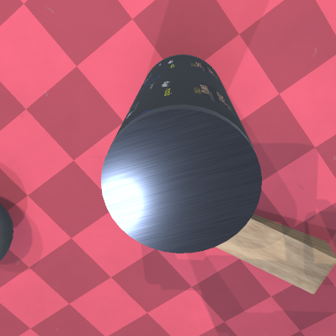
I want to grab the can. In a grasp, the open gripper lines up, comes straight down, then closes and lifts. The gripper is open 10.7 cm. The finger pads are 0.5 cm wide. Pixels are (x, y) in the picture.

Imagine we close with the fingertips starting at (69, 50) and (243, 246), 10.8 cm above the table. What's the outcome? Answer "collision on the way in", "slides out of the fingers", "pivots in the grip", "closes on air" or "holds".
holds
